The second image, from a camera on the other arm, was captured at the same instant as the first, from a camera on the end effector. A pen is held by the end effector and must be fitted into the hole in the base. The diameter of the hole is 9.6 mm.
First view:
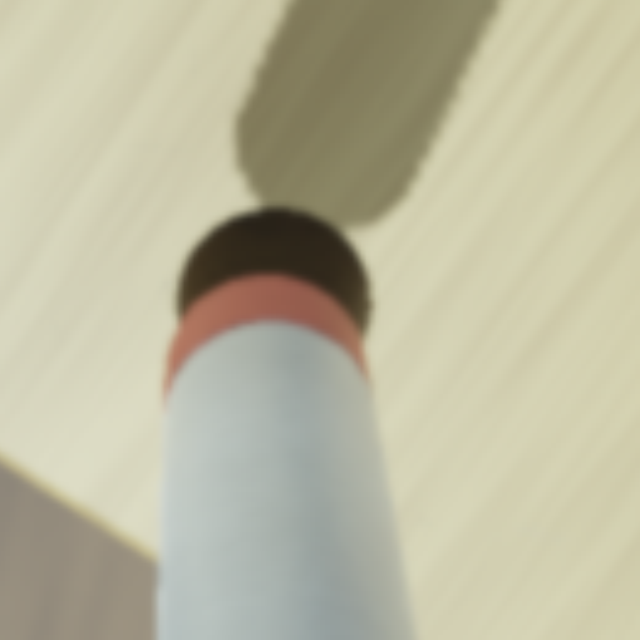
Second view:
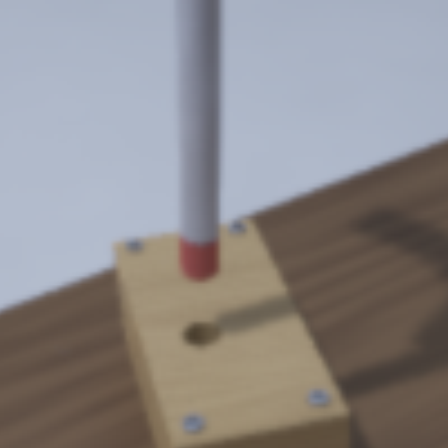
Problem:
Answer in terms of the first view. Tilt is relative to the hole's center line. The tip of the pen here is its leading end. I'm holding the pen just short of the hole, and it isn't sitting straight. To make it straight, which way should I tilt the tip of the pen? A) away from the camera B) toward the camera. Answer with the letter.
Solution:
B
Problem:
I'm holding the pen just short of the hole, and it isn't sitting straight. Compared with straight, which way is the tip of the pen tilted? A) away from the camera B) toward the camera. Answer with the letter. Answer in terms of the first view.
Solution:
A
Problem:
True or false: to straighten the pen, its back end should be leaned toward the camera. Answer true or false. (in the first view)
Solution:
false
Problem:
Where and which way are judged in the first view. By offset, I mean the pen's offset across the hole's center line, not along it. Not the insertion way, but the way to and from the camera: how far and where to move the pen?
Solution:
1.4 mm farther from the camera
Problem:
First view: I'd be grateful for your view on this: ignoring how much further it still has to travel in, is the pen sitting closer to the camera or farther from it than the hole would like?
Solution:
closer
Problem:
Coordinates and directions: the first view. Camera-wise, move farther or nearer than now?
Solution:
Farther
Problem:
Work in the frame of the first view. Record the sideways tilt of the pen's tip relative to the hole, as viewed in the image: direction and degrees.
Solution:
Left, 1.8°
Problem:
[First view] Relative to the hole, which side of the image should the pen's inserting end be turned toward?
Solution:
Right
